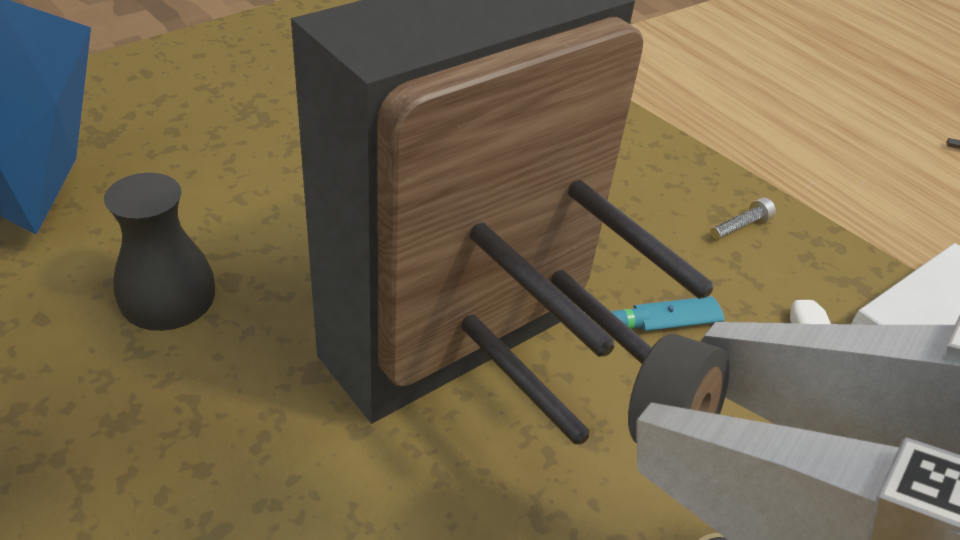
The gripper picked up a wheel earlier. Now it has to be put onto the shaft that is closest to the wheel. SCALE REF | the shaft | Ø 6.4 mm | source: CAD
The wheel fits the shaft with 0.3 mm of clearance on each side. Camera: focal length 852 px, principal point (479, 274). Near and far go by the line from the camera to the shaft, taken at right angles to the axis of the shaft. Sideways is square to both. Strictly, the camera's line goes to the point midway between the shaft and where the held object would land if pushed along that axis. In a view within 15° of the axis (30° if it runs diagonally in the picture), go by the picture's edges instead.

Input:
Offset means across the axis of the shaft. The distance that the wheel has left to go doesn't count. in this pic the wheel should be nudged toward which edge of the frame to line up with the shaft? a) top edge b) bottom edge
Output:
b

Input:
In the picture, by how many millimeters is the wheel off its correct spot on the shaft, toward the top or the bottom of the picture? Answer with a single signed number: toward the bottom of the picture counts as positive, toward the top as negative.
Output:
-0.7 mm

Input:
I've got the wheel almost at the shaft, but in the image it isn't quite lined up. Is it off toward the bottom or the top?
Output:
top

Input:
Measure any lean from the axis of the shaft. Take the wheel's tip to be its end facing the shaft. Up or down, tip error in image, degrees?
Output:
Down 22°

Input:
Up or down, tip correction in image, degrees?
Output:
Up 22°
